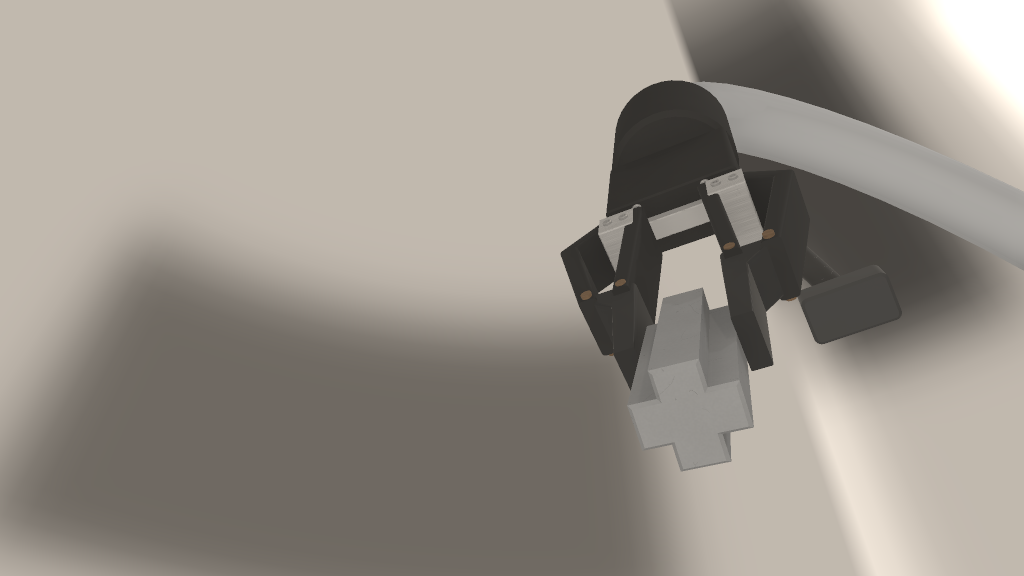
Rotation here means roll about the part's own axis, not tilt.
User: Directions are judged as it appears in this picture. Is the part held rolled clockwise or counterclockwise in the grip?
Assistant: clockwise
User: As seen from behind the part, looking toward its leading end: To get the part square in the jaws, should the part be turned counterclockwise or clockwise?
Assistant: clockwise
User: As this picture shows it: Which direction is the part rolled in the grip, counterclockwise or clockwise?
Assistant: clockwise
